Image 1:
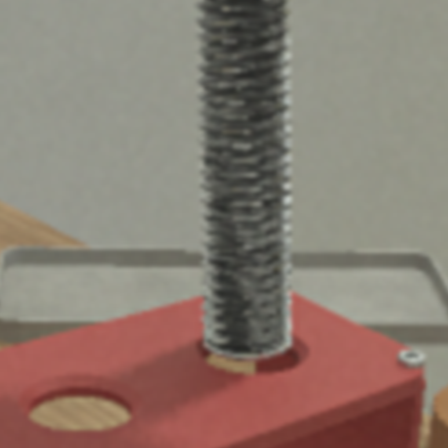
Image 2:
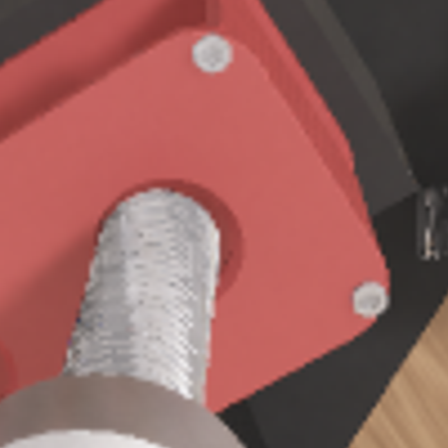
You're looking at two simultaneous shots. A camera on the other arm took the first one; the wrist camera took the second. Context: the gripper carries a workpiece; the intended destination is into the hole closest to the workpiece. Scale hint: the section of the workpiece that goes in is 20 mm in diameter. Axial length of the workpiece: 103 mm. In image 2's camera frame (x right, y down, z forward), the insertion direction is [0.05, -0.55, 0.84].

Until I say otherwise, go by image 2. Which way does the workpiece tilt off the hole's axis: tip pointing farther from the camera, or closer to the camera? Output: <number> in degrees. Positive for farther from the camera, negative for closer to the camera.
0

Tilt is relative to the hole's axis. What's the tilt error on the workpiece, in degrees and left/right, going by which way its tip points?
4° right

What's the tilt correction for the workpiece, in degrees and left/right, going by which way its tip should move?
4° left
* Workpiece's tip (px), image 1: (247, 343)
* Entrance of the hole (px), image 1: (253, 348)
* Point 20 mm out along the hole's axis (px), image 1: (257, 265)
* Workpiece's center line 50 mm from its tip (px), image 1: (244, 127)
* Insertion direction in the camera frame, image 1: [-0.06, 0.94, 0.32]
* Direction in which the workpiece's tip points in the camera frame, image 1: [0.00, 0.94, 0.33]
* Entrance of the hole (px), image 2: (168, 249)
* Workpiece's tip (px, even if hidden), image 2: (161, 242)
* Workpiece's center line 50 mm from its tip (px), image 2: (133, 376)
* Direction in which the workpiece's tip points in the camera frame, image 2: [0.11, -0.54, 0.83]
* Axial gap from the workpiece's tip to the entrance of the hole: 0.7 mm
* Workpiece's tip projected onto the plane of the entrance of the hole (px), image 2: (161, 241)
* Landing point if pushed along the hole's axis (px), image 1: (247, 346)
